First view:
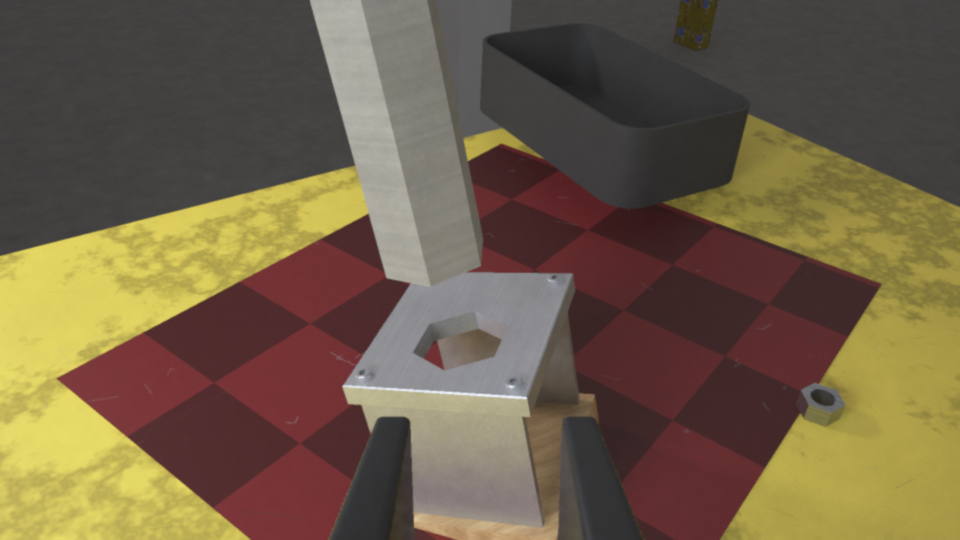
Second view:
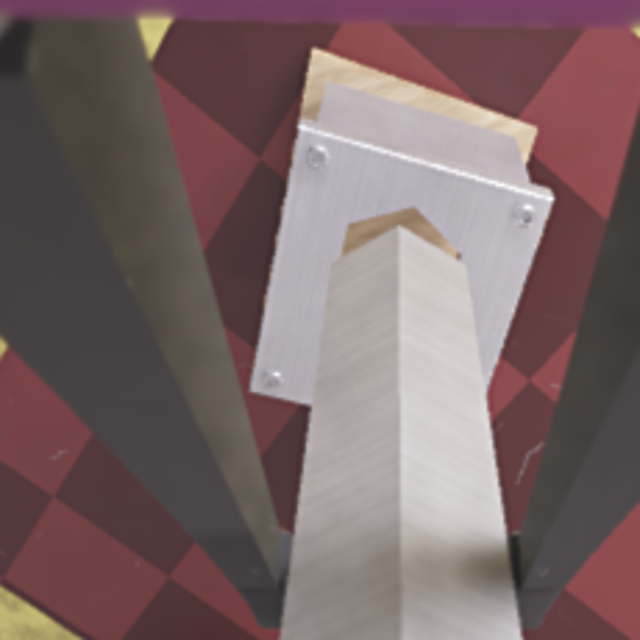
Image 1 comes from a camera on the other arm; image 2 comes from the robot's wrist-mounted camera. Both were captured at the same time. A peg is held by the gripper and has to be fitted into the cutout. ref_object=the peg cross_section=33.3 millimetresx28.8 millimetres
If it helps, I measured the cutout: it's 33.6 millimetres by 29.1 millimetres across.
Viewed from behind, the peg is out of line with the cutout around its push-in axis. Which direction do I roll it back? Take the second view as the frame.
Clockwise
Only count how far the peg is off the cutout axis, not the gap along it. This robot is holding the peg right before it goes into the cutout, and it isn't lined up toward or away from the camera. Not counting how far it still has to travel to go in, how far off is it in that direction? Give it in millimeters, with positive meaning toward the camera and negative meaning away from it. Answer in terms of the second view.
+7.3 mm
